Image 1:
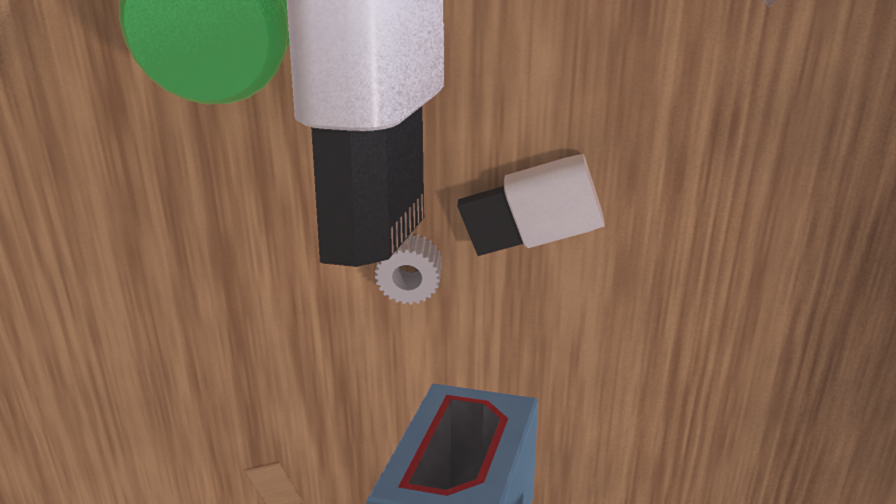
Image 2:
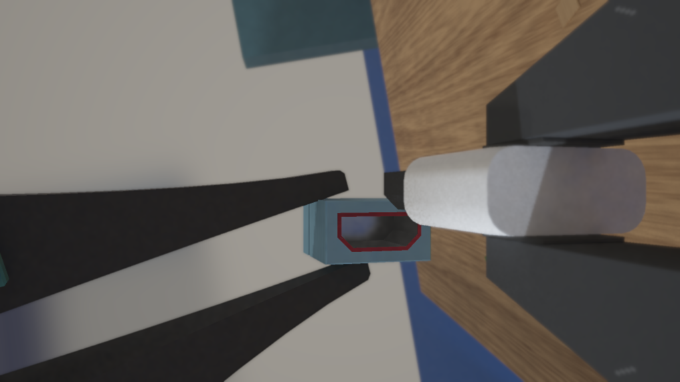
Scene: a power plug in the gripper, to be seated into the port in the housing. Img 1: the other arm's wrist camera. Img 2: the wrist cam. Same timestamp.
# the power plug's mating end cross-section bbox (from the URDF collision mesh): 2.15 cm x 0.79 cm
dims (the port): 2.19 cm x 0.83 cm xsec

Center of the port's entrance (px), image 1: [460, 442]
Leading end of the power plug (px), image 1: [379, 236]
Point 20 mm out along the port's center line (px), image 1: [462, 314]
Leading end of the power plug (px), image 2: [429, 191]
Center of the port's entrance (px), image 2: [380, 231]
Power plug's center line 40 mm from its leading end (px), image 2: [545, 191]
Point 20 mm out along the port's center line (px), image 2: [410, 238]
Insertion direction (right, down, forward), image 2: [-0.28, -0.01, 0.96]
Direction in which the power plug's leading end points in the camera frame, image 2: [-0.27, 0.00, 0.96]
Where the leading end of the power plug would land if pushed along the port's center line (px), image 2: [381, 189]
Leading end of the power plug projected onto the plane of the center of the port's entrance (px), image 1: [383, 429]

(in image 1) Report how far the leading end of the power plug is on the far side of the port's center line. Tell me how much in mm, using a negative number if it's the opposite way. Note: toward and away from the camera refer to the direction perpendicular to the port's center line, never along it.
3

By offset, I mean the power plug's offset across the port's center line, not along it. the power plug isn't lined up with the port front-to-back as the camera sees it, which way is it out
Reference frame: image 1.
back, away from the camera

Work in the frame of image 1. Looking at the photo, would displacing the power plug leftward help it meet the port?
No

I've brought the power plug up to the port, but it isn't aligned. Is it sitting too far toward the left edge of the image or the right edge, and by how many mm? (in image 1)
The left edge, 11 mm

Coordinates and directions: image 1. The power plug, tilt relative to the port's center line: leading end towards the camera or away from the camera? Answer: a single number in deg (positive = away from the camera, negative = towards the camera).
0.3

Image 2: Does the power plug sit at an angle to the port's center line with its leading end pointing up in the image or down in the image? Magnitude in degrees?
Down, 0.6°
